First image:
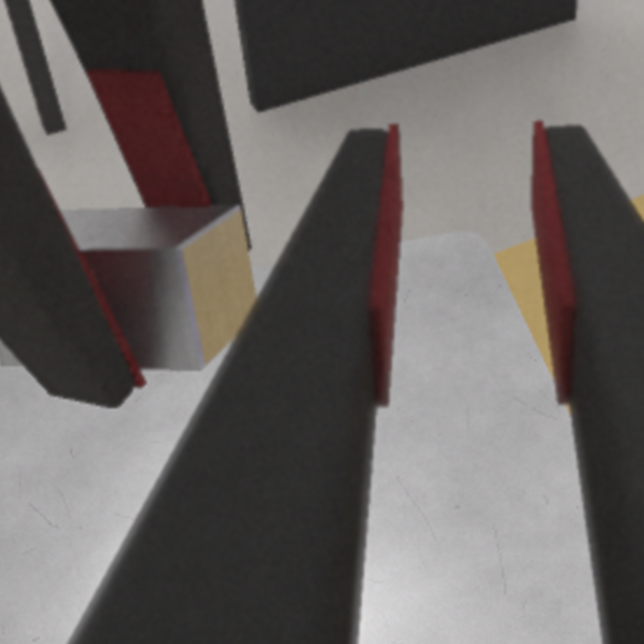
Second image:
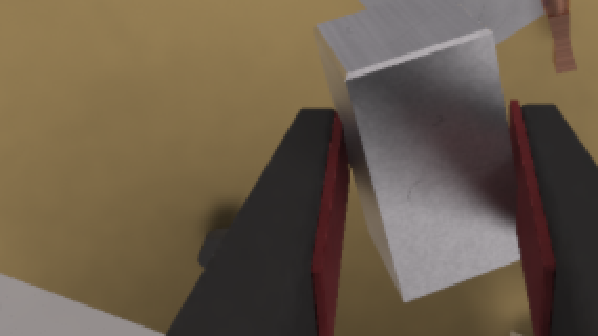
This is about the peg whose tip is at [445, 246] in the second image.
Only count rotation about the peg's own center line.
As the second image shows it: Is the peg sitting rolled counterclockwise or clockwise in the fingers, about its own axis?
counterclockwise

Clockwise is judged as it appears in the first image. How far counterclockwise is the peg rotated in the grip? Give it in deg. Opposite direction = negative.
-18

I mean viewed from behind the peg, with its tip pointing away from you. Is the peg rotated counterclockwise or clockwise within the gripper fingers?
counterclockwise
